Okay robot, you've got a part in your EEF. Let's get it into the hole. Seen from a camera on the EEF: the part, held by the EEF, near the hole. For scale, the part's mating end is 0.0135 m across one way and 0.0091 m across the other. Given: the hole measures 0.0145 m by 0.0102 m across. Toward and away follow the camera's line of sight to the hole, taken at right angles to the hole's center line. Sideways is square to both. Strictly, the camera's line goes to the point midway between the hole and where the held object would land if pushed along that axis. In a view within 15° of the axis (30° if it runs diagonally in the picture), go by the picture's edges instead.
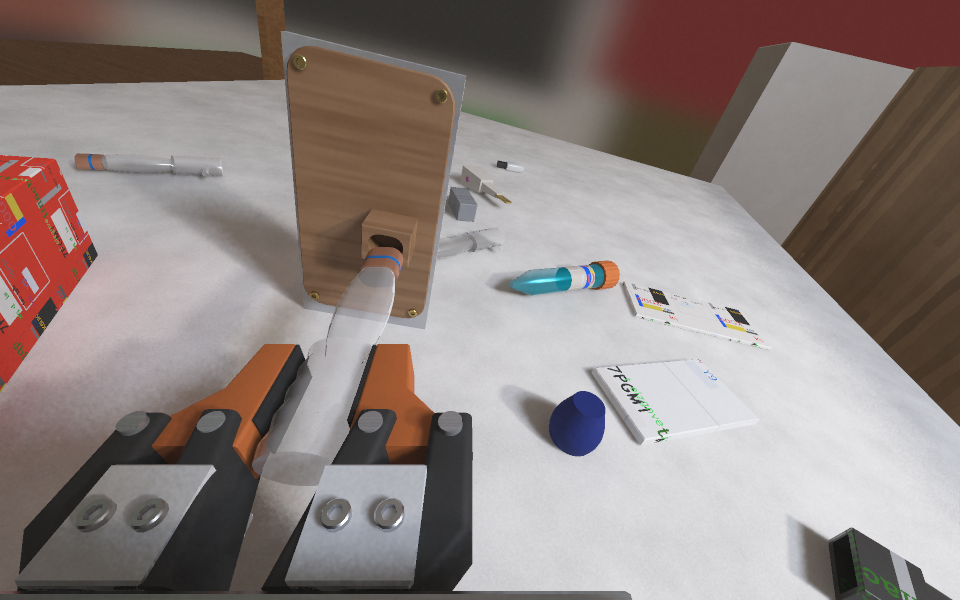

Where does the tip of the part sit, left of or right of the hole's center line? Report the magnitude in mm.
1.8 mm right

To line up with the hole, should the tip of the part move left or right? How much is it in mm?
1.8 mm left

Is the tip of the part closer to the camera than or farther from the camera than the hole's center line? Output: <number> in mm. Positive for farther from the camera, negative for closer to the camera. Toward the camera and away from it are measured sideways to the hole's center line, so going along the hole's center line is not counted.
-3.5

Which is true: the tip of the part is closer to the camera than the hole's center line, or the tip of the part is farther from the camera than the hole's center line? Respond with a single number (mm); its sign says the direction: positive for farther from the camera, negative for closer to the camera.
-3.5

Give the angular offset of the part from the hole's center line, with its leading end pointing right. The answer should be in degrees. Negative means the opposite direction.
-1

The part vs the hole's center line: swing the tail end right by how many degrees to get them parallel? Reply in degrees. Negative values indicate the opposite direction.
-1

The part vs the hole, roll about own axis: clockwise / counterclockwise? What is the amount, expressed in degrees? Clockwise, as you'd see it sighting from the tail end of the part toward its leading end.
12° counterclockwise

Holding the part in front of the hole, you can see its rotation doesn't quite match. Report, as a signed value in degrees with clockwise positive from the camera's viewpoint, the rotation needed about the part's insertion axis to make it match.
+12 degrees

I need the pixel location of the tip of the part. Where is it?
(385, 257)

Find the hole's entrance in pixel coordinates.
(385, 246)

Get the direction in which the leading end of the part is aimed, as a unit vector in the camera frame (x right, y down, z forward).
[0.00, -0.59, 0.81]

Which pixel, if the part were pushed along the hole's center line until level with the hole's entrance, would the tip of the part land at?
(392, 242)
